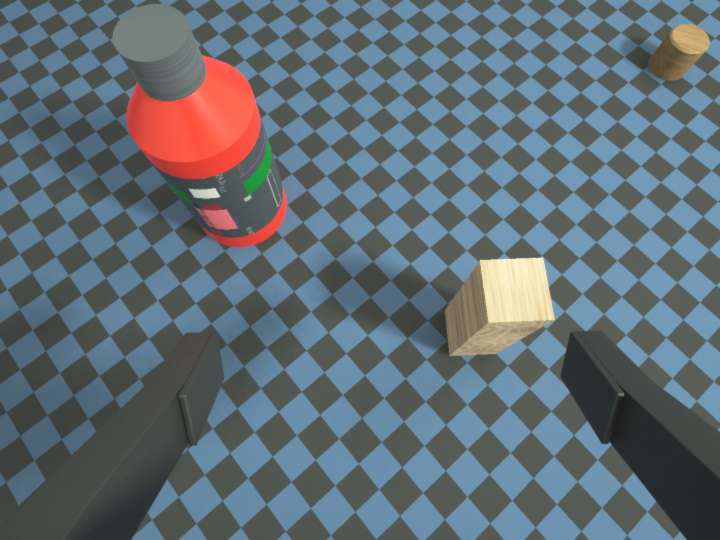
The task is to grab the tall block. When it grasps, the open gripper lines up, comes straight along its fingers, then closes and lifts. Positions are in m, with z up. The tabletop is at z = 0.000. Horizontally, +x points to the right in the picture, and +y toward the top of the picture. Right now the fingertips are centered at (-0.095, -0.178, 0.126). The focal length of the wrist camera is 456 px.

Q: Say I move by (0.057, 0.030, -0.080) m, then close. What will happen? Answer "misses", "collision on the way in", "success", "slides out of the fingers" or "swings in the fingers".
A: success
